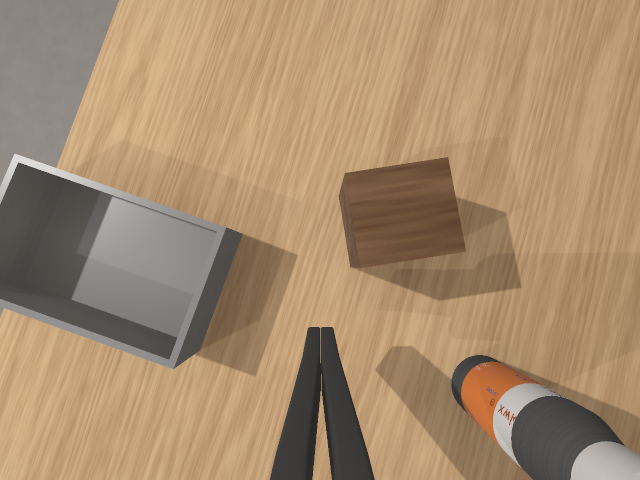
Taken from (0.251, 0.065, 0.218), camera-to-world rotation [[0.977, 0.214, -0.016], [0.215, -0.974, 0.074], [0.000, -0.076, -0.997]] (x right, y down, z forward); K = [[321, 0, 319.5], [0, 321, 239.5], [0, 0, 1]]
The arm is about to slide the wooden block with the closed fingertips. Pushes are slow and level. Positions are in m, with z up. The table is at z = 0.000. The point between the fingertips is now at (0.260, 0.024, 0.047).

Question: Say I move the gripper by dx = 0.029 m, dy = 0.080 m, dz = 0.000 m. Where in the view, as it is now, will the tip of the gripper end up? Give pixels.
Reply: (404, 208)

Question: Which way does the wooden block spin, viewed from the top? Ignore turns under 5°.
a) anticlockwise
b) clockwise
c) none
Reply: b
